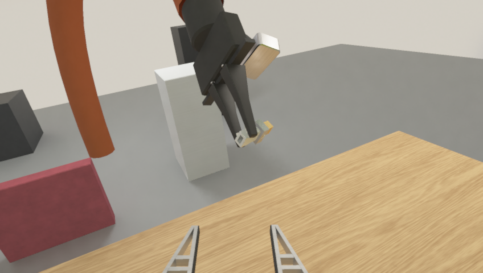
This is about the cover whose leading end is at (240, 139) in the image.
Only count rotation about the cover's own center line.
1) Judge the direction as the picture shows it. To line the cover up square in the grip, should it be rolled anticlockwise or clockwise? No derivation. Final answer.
Clockwise
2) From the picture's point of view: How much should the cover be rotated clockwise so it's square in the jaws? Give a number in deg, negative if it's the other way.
13
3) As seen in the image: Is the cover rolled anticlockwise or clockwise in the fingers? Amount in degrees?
Anticlockwise, 13°
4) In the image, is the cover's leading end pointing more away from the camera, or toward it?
Toward
